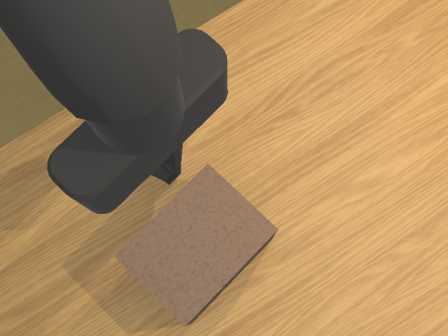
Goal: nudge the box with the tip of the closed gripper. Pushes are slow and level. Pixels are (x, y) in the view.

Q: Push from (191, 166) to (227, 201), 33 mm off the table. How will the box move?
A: It slides, and turns clockwise by about 25° (seen from above).
